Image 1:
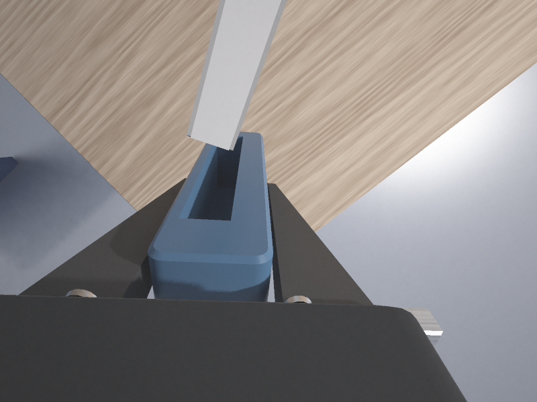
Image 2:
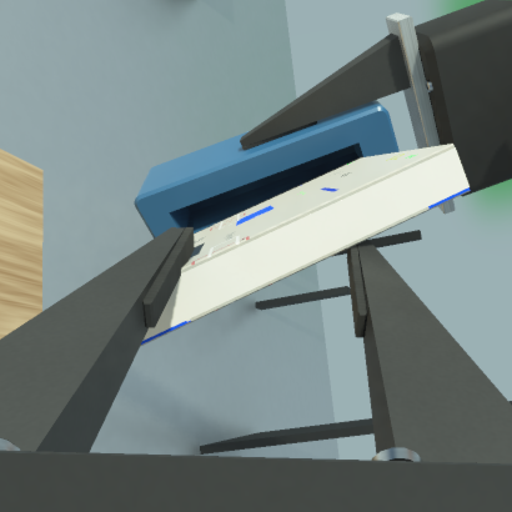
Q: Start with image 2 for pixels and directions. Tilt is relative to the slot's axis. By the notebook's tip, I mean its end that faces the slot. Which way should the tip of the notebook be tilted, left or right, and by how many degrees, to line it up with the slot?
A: Right, 2.9 degrees
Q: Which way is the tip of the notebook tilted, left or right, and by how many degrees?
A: Left, 2.9 degrees
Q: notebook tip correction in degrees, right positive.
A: 2.9
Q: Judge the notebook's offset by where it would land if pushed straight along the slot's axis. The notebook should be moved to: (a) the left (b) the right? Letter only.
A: b
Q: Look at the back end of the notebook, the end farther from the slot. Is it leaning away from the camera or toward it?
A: Toward it
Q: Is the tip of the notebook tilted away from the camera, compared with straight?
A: Yes
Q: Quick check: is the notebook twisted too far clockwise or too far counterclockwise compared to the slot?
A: counterclockwise
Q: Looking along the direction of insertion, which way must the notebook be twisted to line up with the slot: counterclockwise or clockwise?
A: clockwise
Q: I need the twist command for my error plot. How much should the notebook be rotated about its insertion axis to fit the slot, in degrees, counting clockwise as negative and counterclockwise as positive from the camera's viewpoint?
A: -2.4°
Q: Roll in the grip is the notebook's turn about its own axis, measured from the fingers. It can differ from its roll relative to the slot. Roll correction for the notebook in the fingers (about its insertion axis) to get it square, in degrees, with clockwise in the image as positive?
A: 27.9°
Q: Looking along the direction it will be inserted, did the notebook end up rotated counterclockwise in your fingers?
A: Yes
